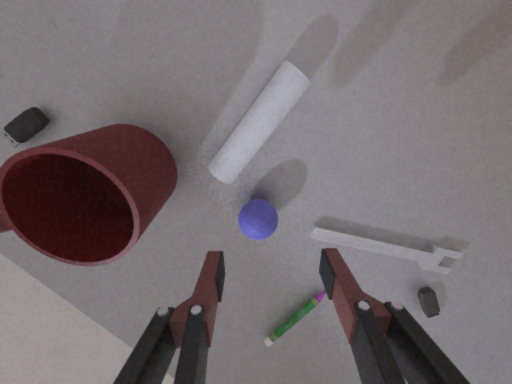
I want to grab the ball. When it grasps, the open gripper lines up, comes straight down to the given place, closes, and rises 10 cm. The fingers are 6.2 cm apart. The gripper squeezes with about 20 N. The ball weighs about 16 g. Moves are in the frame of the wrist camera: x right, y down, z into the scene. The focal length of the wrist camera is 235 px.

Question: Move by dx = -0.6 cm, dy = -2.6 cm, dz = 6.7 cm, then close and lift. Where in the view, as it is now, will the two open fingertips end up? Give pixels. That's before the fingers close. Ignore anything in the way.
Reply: (227, 212) and (294, 211)

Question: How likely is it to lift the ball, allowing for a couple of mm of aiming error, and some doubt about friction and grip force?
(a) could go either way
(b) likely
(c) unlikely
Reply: b
